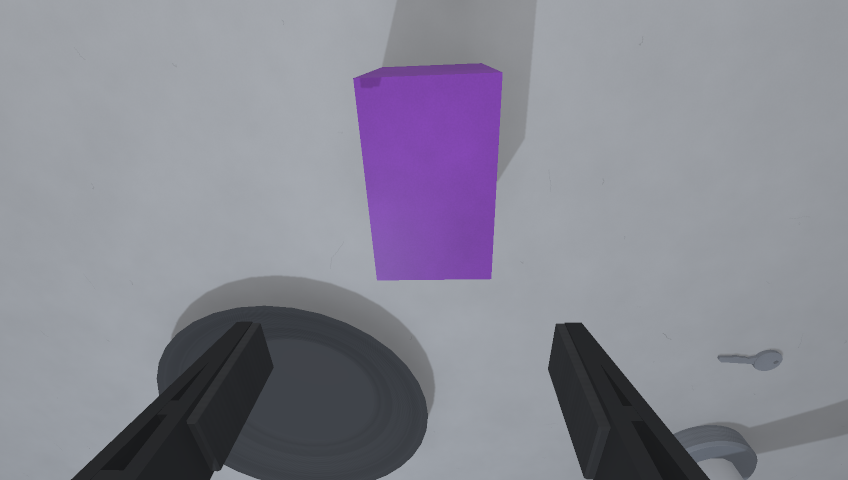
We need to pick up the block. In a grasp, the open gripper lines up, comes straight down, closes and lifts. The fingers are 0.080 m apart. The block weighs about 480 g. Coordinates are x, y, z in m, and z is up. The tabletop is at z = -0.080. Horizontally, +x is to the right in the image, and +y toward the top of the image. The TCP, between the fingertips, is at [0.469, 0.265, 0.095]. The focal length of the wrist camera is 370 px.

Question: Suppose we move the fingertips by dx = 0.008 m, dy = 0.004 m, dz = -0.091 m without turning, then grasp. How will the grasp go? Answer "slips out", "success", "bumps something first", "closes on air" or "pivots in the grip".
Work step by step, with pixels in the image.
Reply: Open fingertips: [358, 208] and [520, 206]
Their height above the table: 0.083 m
Way in: clear.
The fingers overlap it by 0.003 m from their tips.
Width at the pads: 0.062 m
Once gripped, the pads press on it head-on.
Weight: about 480 g
Center of mass: [432, 165], 0.009 m horizontally from the middle of where it's gripped
The pads can hold that.
Answer: success
